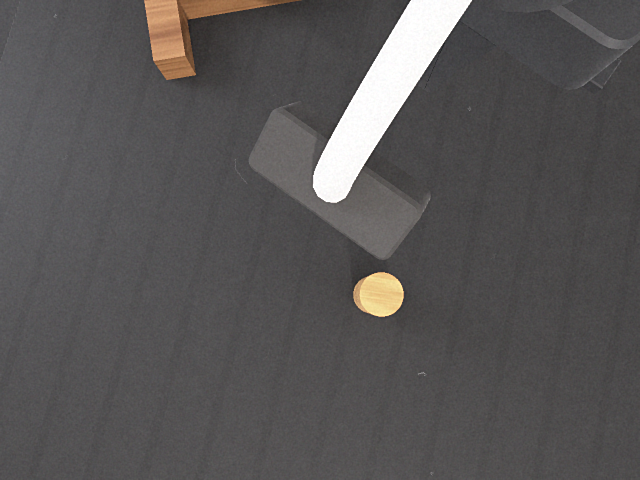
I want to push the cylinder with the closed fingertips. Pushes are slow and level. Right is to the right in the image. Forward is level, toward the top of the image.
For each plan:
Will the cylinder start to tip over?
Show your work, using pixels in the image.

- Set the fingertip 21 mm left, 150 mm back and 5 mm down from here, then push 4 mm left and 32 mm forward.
Center of mass: [376, 294]
Path: [389, 370] to [381, 306]
The push is 45 mm up, and the edge of the base is 11 mm past the center of mass.
Tipping takes table friction over about 0.2, and most tables have more.
Answer: Yes.
